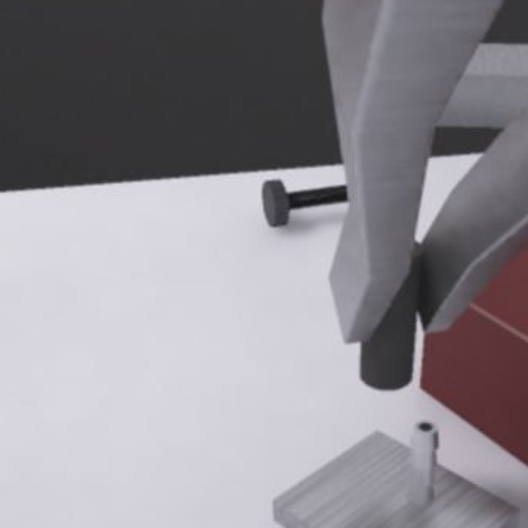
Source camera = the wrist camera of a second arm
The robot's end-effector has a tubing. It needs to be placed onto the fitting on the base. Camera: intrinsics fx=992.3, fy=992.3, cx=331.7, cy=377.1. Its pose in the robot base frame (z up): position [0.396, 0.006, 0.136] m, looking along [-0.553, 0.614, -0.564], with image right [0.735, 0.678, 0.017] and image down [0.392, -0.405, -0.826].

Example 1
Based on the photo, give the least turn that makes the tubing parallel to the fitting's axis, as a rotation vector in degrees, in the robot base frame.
[0, 0, 0]

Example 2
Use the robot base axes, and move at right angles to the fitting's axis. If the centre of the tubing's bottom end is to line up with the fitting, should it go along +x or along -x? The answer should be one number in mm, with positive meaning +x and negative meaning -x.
13.1

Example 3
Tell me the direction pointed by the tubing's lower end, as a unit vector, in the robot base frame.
[0.00, 0.00, -1.00]

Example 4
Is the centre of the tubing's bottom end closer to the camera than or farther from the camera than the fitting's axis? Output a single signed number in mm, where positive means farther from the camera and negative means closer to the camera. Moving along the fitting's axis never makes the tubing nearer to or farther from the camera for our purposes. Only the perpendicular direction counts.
10.7

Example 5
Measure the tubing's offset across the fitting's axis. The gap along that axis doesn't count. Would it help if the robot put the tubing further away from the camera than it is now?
No

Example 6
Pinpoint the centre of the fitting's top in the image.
(425, 427)

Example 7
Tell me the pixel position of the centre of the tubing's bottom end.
(385, 376)

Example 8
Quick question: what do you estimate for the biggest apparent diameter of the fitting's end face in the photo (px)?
23

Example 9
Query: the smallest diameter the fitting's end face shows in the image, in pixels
14

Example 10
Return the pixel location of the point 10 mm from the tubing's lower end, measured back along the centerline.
(388, 333)

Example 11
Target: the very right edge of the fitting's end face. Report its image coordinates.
(437, 427)

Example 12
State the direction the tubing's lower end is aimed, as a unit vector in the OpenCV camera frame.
[-0.02, 0.83, 0.56]

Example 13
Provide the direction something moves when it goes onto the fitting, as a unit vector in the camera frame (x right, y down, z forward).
[-0.02, 0.83, 0.56]

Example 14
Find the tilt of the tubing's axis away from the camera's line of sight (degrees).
56

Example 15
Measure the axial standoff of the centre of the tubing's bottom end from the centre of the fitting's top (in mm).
3.6

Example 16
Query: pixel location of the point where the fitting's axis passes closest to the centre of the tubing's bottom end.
(427, 411)

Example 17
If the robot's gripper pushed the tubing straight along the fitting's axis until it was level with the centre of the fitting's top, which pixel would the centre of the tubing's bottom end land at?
(385, 391)
